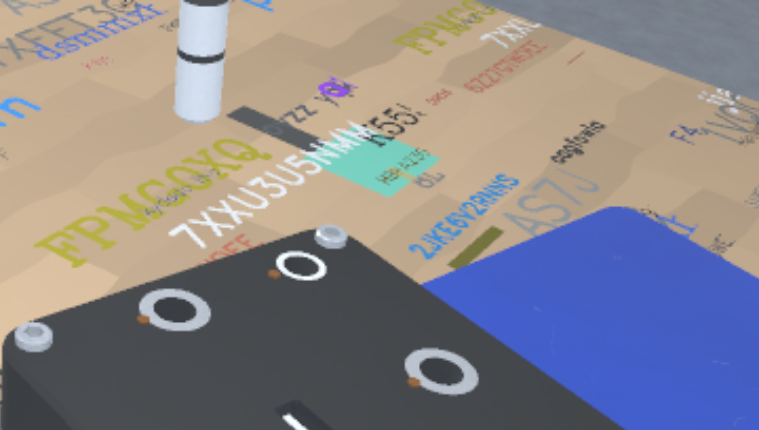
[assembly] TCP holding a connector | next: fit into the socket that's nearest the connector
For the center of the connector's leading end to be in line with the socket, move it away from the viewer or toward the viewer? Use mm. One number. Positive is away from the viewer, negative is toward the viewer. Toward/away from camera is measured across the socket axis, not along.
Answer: 1
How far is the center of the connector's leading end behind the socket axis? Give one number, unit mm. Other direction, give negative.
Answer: -1
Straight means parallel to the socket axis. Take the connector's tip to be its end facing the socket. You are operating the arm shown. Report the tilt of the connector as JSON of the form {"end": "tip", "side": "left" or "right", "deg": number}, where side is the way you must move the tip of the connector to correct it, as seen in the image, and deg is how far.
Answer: {"end": "tip", "side": "left", "deg": 4}
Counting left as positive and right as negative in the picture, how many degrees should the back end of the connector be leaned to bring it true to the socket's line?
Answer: -4°
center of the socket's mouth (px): (175, 309)
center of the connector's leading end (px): (196, 116)
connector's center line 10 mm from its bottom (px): (201, 46)
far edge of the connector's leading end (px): (197, 109)
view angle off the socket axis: 55 degrees
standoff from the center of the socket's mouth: 33 mm
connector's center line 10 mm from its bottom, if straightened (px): (207, 46)
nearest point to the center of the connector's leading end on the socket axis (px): (204, 115)
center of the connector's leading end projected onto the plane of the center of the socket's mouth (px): (167, 311)
